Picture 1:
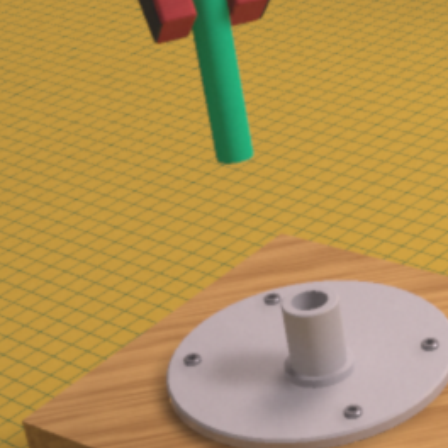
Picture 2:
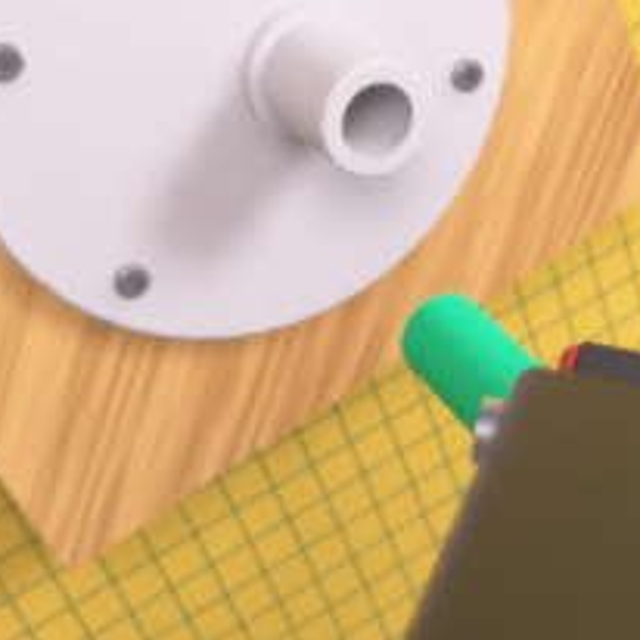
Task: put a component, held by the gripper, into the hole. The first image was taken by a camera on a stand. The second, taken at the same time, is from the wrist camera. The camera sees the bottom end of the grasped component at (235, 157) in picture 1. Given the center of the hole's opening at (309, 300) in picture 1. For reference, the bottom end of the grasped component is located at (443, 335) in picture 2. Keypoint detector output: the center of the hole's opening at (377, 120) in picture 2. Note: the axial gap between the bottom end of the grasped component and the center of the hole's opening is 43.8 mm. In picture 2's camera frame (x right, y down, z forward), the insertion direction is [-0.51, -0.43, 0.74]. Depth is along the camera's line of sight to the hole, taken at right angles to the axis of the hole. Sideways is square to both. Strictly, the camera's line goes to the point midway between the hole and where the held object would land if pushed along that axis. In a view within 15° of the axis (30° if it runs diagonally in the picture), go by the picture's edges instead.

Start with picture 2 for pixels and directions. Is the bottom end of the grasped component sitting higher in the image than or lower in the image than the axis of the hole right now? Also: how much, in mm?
Lower, 15.9 mm
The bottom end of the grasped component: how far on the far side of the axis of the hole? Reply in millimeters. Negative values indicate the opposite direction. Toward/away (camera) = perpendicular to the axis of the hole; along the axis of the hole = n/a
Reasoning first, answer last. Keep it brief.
Picture 2: tip at (443, 335), hole at (377, 120)
Picture 1: tip at (235, 157), hole at (309, 300)
Let g be the gap along the axis, d the offset away from picture 2's camera, and s the offset downward in picture 2
s ≈ 15.9 mm
In picture 2 it looks 20.0 mm out along the axis: 0.54 g + 0.84 d - 0.05 s = 20.0
In picture 1 it looks 42.1 mm out along the axis: 0.86 g - 0.48 d + 0.17 s = 42.1
Solving: g = 43.9 mm, d = -3.5 mm
=> -3.5
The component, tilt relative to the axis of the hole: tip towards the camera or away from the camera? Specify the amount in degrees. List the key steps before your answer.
If it were straight, the component would be seen about 39° from end-on
It's seen about 34° from end-on
Its back end leans 39 - 34 = 5° towards the camera, so its tip points away from the camera
=> Away, 5°
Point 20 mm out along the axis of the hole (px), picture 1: (299, 239)
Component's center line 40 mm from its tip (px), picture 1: (209, 16)
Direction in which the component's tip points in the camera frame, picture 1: [0.13, 0.90, 0.42]
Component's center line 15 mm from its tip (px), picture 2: (498, 392)
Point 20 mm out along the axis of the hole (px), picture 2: (448, 171)
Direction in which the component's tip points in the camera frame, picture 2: [-0.44, -0.42, 0.79]
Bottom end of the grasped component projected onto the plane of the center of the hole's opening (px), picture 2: (288, 200)
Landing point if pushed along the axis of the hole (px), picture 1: (259, 293)
